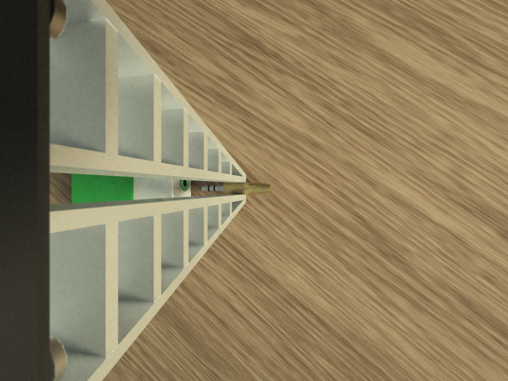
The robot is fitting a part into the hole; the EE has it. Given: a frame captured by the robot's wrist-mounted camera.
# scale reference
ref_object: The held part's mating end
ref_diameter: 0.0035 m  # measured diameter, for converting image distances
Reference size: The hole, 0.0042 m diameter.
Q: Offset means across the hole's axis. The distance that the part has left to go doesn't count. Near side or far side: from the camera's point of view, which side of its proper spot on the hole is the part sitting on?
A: Far side

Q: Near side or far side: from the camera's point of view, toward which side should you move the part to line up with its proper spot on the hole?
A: Near side

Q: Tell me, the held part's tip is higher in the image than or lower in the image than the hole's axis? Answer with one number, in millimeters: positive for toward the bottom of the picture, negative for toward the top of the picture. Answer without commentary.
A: 3.2

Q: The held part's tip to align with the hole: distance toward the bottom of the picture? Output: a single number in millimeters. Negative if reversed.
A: -3.2

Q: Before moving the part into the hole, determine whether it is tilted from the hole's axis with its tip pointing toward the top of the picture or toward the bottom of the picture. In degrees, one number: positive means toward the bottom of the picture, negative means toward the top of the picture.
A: 0

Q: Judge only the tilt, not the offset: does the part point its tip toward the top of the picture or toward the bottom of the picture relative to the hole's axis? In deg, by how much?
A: 0°

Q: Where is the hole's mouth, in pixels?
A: (184, 183)

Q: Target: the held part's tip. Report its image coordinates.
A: (202, 188)

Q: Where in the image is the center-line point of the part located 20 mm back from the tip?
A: (234, 188)

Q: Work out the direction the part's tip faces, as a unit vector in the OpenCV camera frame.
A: [-0.97, 0.00, 0.25]

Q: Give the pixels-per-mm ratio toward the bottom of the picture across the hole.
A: 1.7

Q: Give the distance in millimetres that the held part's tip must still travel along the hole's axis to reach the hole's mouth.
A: 10.1 mm

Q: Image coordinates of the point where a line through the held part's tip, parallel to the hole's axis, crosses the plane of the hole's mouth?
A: (186, 188)

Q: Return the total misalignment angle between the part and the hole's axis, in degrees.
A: 0°
